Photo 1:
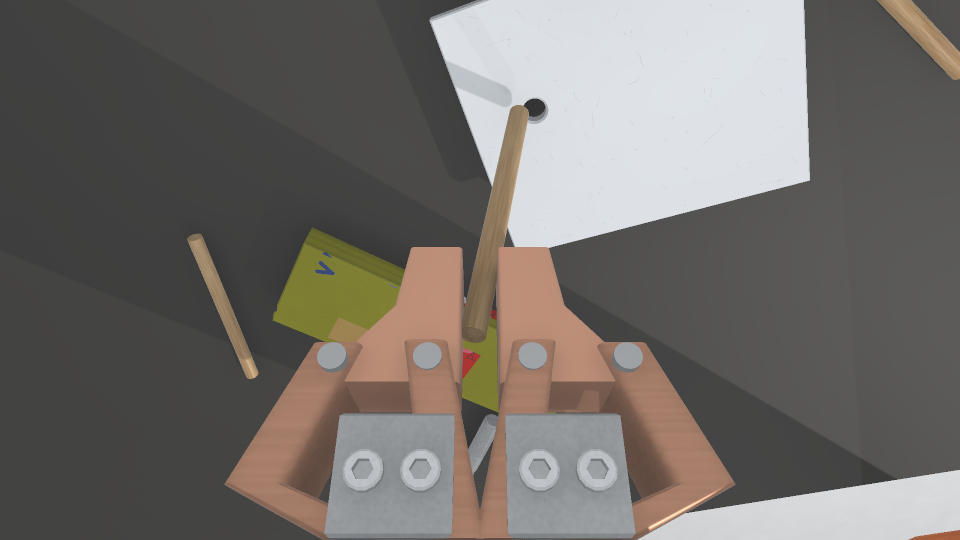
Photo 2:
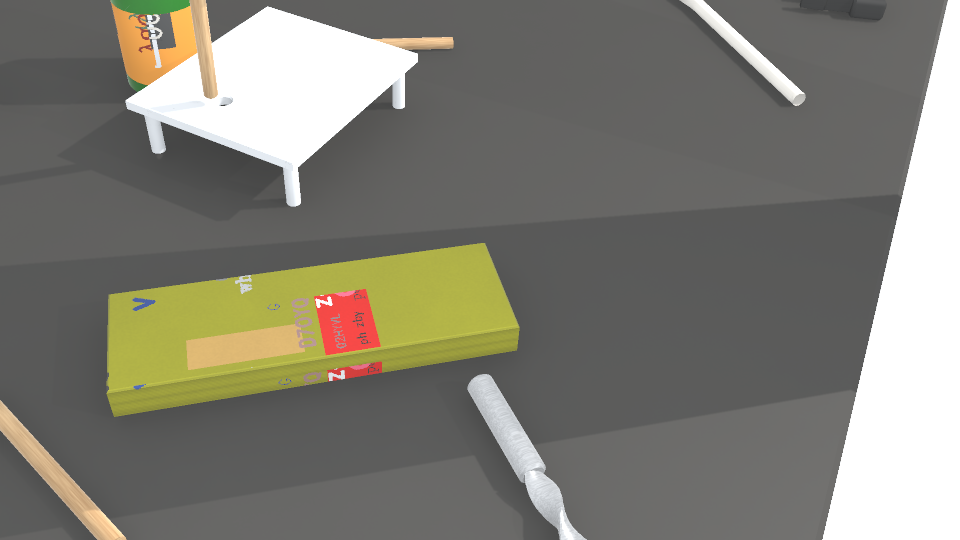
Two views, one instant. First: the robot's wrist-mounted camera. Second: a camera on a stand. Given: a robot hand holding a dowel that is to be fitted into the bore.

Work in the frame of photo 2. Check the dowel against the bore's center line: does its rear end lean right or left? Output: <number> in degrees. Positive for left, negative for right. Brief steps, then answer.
Leading end at (210, 93)
30 mm back along its center line: (201, 30)
If it were straight, that would be at (198, 15)
The difference has a component of 1.2 px right
At about 3.13 px/mm, that's 1.2 / 3.13 = 0.4 mm
Its rear end leans asin(0.4 / 30) = 1° that way, so its leading end points left
Answer: -1
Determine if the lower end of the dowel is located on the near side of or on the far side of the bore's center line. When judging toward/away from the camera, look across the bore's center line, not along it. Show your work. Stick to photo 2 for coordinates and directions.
Photo 2: leading end at (210, 93), bore at (223, 100)
Photo 1: leading end at (519, 113), bore at (534, 110)
Let g be the gap along the axis, d the offset away from photo 2's camera, and s the offset to the right in photo 2
s ≈ -3.8 mm
In photo 2 it looks 2.8 mm out along the axis: 0.85 g + 0.53 d = 2.8
In photo 1 it looks 0.3 mm out along the axis: 0.34 g - 0.78 d + 0.53 s = 0.3
Solving: g = 4.0 mm, d = -1.2 mm
Answer: Near side
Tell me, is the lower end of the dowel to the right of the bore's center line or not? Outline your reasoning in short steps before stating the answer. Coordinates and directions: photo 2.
Leading end at (210, 93), bore at (223, 100)
Gap along the axis ≈ 4.1 mm
Pushed straight in, it lands at (212, 103)
Its miss has a component of 11.1 px left
Scale that way ≈ 2.89 px/mm
Offset = 11.1 / 2.89 = 3.8 mm
Answer: No
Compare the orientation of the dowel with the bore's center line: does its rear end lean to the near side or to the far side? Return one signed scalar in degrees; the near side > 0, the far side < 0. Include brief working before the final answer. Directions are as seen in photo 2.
If it were straight, the dowel would be seen about 58° from end-on
It's seen about 42° from end-on
Its rear end leans 58 - 42 = 16° to the near side, so its leading end points to the far side
Answer: 16
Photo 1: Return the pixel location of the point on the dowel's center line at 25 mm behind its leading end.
(505, 177)
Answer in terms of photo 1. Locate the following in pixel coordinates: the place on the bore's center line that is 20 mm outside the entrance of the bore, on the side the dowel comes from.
(536, 141)
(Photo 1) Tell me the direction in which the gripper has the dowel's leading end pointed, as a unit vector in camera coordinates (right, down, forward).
[0.17, -0.76, 0.63]
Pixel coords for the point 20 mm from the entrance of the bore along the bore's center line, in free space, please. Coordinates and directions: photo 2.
(215, 50)
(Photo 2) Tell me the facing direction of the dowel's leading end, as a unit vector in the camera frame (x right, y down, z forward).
[-0.13, 0.53, 0.84]
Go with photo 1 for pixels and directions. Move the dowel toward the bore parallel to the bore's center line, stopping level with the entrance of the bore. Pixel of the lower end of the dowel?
(519, 107)
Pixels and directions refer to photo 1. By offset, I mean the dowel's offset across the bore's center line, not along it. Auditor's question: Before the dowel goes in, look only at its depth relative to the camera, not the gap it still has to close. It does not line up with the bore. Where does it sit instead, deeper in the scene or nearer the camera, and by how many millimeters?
Nearer the camera, 1.0 mm
